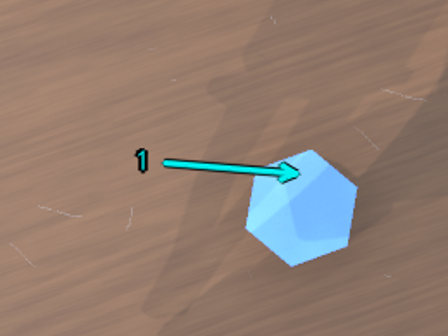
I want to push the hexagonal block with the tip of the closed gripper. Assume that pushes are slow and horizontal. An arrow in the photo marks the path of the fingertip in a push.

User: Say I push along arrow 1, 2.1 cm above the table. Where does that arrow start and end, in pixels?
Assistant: From [165, 163] to [295, 173]

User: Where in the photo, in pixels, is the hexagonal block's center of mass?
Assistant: [300, 208]

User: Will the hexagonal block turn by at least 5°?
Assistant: Yes
